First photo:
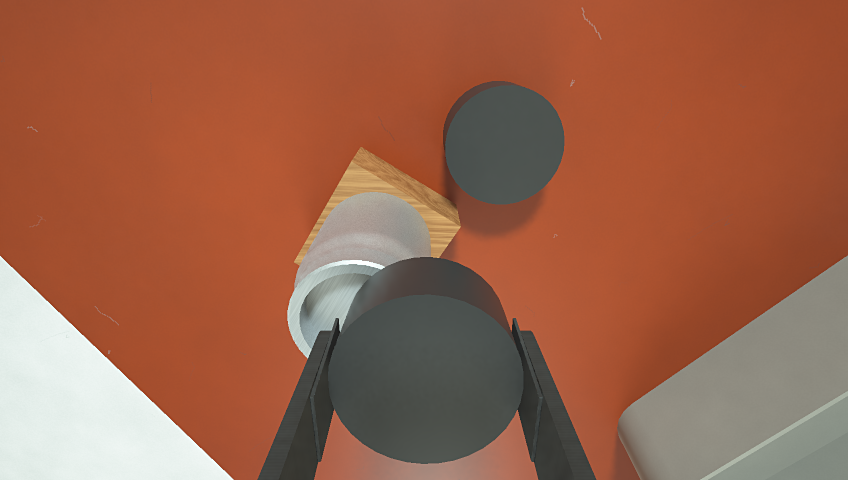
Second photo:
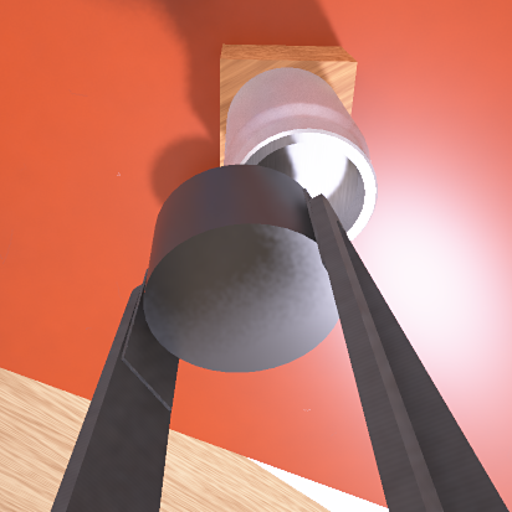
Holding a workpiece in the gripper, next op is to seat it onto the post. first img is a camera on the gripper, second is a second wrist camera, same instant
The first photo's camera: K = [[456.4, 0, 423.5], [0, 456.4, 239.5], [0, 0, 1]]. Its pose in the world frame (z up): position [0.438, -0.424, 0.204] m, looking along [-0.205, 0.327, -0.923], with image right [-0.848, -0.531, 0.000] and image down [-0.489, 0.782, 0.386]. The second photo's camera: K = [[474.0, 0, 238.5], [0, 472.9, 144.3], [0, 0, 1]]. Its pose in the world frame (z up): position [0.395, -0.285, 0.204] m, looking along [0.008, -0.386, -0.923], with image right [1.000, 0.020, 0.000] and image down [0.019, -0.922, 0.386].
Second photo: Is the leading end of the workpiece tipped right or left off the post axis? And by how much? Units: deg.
2.8 deg left
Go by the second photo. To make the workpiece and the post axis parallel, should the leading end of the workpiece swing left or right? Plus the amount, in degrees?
2.8 deg right
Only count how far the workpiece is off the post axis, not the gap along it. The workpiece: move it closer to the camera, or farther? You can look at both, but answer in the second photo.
Closer
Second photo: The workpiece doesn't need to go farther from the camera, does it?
No, it doesn't.
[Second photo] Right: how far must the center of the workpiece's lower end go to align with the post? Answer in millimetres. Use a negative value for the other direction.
+19.3
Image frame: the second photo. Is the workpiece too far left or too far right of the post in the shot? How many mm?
Left, 19.3 mm
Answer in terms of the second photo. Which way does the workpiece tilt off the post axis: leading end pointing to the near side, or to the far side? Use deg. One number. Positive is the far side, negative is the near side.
-4.8
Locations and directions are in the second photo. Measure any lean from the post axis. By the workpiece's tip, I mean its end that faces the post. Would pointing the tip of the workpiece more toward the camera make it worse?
Yes
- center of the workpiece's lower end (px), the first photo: (426, 331)
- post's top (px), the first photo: (356, 324)
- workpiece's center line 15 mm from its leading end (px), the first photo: (425, 360)
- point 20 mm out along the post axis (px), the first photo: (345, 367)
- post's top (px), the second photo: (304, 198)
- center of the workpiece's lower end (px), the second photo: (238, 236)
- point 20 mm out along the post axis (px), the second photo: (314, 239)
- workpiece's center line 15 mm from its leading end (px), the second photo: (242, 273)
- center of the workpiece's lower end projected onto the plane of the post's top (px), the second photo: (238, 229)
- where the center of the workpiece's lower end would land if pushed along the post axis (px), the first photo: (426, 325)
